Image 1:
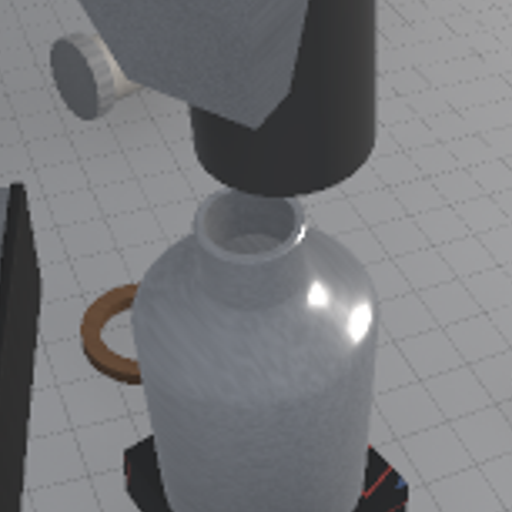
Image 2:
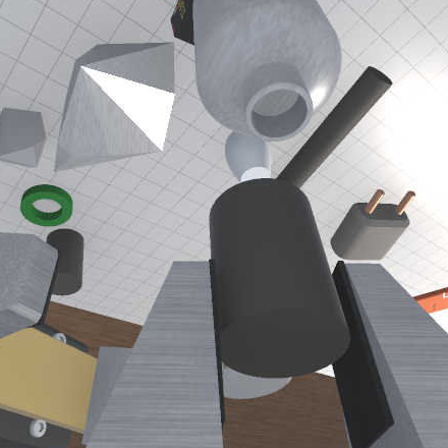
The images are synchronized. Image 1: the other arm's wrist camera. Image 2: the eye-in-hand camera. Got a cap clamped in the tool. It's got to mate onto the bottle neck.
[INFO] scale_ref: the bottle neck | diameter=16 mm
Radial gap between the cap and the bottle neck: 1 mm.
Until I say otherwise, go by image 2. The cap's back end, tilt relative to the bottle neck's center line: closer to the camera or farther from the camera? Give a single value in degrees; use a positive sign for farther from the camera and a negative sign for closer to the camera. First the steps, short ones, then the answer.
If it were straight, the cap would be seen about 45° from end-on
It's seen about 44° from end-on
Its back end leans 45 - 44 = 1° closer to the camera, so its leading end points farther from the camera
=> -1
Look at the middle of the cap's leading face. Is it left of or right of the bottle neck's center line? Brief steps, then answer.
Leading end at (259, 216), bottle neck at (278, 114)
Gap along the axis ≈ 24.5 mm
Pushed straight on, it lands at (247, 148)
Its miss has a component of 38.3 px left
Scale that way ≈ 4.21 px/mm
Offset = 38.3 / 4.21 = 9.1 mm
=> left
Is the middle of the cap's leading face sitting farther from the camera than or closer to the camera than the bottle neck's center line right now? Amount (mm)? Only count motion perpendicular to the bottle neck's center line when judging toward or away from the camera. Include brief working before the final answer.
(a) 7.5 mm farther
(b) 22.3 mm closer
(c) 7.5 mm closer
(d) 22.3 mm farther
Image 2: leading end at (259, 216), bottle neck at (278, 114)
Image 1: leading end at (284, 135), bottle neck at (249, 220)
Let g be the gap along the axis, d the offset away from image 2's camera, and s the offset to the right in image 2
s ≈ -9.1 mm
In image 2 it looks 19.2 mm out along the axis: 0.55 g + 0.83 d + 0.06 s = 19.2
In image 1 it looks 9.5 mm out along the axis: 0.7 g - 0.19 d + 0.69 s = 9.5
Solving: g = 24.6 mm, d = 7.5 mm
=> a
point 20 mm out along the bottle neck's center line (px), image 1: (242, 110)
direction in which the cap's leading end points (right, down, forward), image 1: [0.12, 0.79, 0.60]
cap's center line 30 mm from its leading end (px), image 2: (281, 342)
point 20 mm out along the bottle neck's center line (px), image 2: (294, 167)
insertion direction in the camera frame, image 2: [0.01, -0.70, 0.72]
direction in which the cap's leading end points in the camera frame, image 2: [0.02, -0.68, 0.73]
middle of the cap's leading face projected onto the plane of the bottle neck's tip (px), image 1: (288, 274)
